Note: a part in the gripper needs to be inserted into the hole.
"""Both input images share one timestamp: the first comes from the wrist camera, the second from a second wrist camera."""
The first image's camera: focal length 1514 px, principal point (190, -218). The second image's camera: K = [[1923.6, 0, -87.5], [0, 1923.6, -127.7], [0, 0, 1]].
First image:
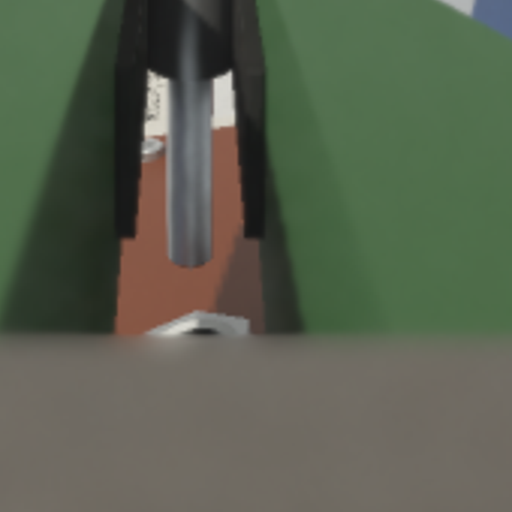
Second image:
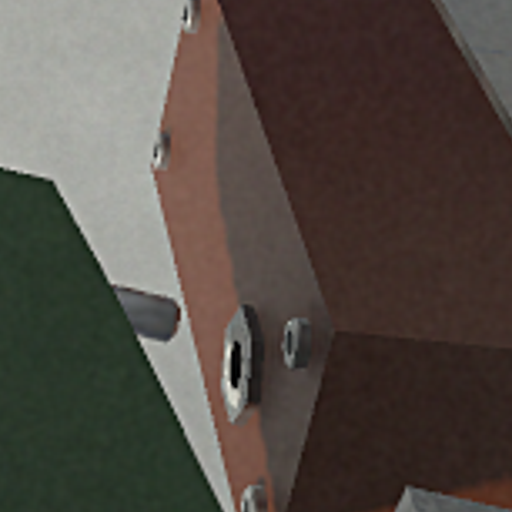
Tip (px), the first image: (190, 261)
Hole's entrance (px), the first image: (196, 341)
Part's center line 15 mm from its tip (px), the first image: (190, 99)
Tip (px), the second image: (175, 321)
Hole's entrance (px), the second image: (235, 364)
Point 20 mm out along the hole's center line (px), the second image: (11, 342)
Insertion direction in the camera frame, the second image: [0.99, 0.12, 0.07]
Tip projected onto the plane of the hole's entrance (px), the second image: (226, 327)
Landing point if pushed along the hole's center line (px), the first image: (197, 310)

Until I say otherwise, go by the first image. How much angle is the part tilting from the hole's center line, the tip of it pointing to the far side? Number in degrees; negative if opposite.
0

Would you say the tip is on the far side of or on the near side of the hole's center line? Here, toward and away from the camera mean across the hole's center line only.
Far side
